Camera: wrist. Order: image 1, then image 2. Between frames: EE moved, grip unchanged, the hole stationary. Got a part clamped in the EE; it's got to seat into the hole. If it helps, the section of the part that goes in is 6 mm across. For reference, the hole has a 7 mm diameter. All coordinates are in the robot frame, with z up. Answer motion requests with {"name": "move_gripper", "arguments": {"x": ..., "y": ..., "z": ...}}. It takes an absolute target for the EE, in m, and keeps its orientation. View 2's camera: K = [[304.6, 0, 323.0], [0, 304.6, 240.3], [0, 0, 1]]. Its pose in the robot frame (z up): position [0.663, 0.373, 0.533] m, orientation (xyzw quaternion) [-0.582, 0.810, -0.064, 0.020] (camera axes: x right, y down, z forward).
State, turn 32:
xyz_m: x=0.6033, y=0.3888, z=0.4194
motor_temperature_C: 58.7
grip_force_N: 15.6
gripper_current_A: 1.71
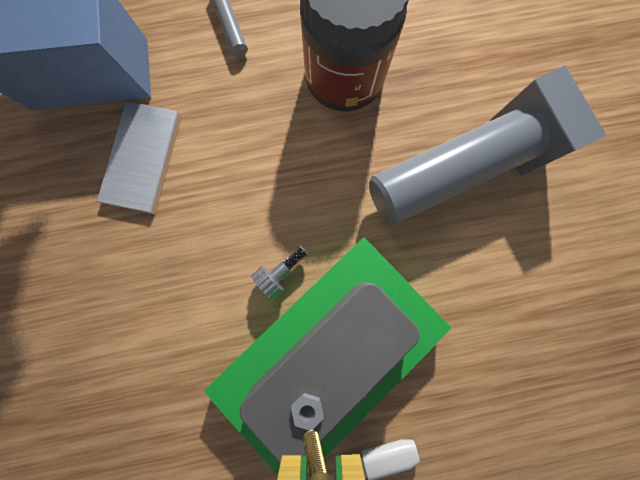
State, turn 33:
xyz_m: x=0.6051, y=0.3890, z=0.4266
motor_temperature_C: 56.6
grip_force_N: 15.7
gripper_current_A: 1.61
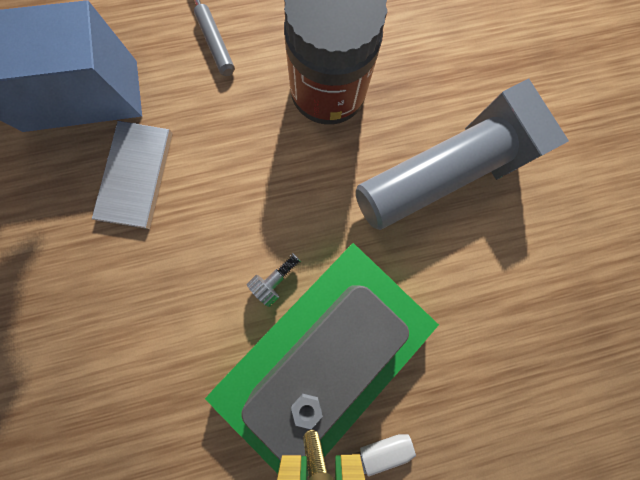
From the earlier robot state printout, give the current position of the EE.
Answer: x=0.6051, y=0.3890, z=0.4266
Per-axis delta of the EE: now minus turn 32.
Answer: x=0.0018, y=0.0002, z=0.0072
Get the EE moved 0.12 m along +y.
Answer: {"name": "move_gripper", "arguments": {"x": 0.6051, "y": 0.5090, "z": 0.4266}}
